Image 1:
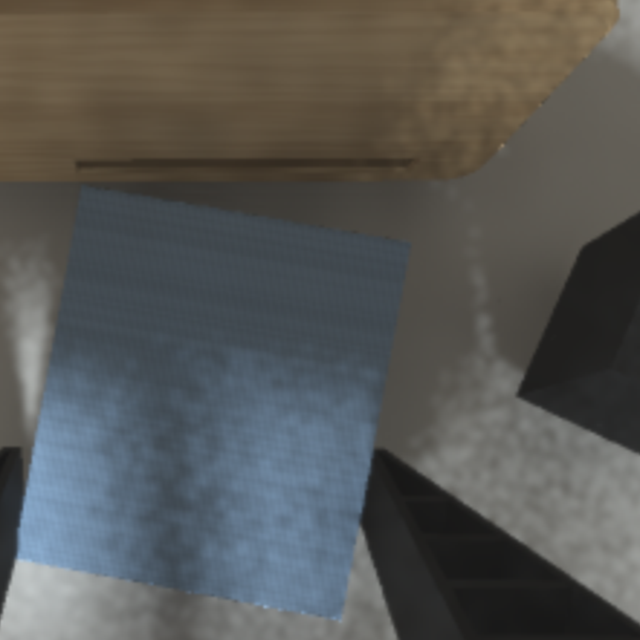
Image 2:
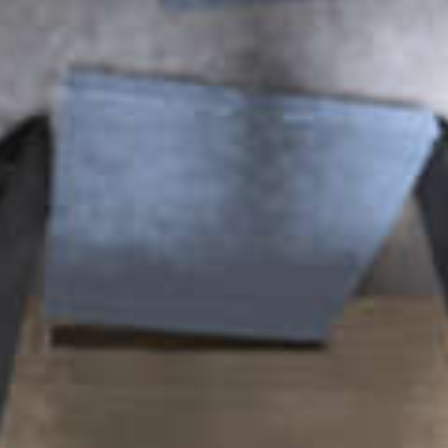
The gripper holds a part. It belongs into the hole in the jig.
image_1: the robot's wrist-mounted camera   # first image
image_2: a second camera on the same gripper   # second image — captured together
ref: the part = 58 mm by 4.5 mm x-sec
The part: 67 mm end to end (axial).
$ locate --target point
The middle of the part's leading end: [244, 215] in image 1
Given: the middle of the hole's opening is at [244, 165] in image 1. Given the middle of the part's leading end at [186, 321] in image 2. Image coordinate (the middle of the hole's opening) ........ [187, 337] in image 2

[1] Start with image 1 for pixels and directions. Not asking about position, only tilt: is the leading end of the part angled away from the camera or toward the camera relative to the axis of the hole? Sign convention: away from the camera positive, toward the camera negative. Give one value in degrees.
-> -7
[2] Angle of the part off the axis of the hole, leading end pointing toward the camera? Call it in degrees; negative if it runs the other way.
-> 7
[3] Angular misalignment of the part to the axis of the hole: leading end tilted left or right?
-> Right
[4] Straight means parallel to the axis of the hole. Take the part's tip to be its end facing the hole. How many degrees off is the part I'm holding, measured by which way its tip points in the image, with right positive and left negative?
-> 11°
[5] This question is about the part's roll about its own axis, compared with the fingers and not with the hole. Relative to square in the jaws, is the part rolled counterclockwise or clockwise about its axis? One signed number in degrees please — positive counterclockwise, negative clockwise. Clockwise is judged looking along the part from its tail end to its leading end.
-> 1
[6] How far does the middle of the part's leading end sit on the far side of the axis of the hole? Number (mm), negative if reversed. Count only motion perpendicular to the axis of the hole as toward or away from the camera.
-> 0.0
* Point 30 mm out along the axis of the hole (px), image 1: [246, 331]
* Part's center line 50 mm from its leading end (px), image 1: [193, 493]
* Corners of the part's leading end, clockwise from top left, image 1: [81, 184], [411, 242], [405, 245], [84, 189]
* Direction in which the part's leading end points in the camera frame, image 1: [0.18, -0.98, -0.01]
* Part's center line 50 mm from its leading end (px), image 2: [235, 171]
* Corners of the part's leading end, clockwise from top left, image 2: [44, 297], [324, 322], [325, 341], [42, 317]
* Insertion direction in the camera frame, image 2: [0.02, 0.62, 0.78]
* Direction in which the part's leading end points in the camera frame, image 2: [-0.16, 0.71, 0.68]
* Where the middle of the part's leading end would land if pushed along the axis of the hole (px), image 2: [187, 337]
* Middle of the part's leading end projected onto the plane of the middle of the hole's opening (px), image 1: [244, 165]
